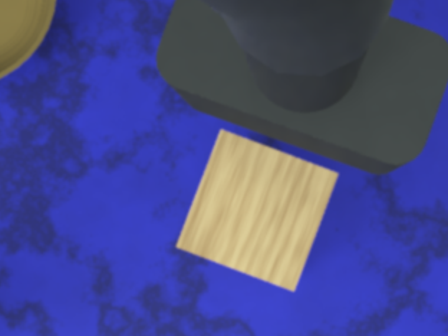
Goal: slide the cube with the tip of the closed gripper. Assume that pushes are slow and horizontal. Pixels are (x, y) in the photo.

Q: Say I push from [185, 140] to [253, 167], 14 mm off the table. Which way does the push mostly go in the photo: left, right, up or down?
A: right

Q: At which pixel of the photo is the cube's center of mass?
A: [262, 211]

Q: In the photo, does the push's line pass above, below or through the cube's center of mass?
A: Above it

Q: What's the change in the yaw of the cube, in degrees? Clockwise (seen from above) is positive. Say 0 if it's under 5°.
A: 18
